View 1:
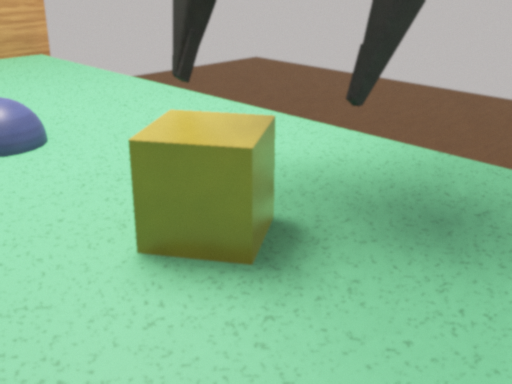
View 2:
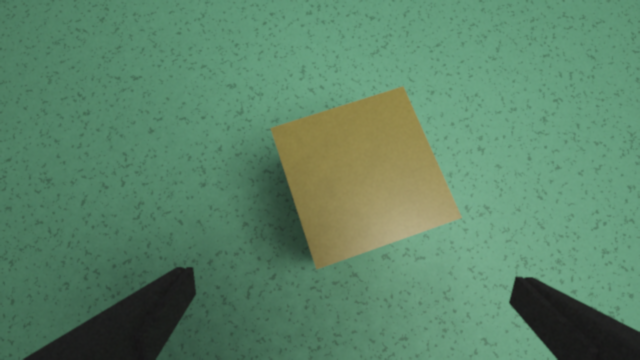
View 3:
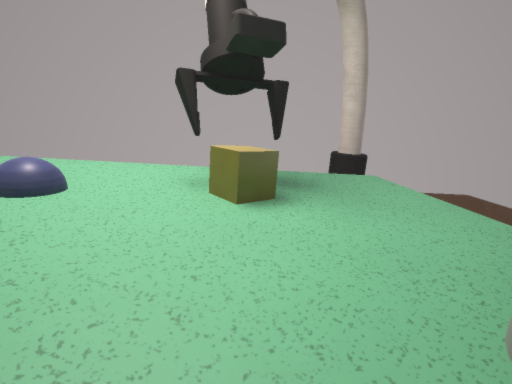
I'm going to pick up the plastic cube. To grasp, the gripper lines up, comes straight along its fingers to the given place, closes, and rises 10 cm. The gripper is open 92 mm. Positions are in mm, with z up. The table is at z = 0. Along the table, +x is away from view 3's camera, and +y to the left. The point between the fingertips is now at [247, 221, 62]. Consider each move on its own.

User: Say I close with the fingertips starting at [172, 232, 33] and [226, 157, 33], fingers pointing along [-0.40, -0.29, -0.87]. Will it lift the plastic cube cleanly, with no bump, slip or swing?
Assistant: Yes

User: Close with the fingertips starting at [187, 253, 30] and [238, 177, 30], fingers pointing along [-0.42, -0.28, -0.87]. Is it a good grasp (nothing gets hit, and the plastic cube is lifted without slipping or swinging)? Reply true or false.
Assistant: true

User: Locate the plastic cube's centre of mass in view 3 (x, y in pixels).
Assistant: [243, 172]

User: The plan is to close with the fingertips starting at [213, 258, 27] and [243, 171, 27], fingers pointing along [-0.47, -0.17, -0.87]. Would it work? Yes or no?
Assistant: Yes

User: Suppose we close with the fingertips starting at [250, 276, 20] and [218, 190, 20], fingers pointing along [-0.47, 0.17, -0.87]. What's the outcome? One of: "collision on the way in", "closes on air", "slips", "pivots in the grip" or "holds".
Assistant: collision on the way in

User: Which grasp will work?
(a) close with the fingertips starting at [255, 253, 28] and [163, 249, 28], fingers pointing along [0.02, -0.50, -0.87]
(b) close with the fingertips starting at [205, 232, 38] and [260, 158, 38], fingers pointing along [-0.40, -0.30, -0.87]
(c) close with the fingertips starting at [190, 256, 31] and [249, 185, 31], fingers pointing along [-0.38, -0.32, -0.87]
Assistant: (c)
